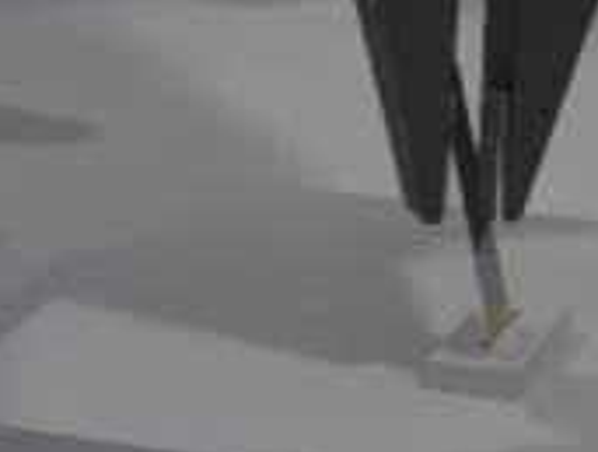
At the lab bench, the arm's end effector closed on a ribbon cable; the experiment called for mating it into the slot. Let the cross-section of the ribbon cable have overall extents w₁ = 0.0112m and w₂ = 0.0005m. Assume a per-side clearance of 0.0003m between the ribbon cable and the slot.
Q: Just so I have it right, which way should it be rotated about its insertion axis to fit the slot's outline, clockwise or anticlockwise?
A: Clockwise
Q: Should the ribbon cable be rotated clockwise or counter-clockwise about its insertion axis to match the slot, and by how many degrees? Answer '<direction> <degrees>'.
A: clockwise 11
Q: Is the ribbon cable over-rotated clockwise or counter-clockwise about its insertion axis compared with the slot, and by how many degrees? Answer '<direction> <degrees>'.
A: counter-clockwise 11
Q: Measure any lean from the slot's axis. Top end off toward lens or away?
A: away
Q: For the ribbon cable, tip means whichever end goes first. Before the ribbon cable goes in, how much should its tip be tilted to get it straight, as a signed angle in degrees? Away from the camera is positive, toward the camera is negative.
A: +3°
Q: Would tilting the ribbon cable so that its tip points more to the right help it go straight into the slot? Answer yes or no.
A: no
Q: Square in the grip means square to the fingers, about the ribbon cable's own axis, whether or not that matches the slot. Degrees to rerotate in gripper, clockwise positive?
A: -23°
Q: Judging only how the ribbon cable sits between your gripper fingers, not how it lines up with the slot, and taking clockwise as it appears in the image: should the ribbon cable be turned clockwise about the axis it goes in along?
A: No
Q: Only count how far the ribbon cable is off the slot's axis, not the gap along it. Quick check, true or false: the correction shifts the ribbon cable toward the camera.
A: False
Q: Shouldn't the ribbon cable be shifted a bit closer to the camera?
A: No
